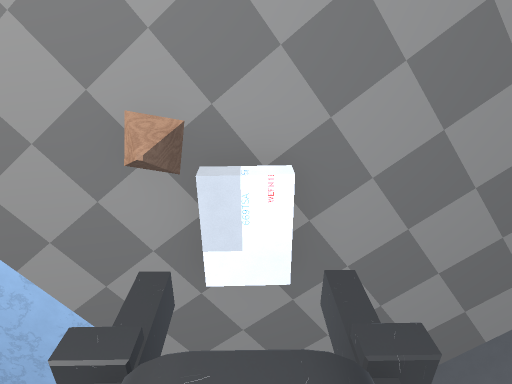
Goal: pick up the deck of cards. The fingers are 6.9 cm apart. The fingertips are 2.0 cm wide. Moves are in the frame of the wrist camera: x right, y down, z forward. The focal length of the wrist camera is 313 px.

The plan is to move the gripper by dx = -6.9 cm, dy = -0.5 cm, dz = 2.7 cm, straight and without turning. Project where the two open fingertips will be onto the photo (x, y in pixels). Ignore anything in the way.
(60, 261) and (186, 260)

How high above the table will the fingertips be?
5.7 cm

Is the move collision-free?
Yes.
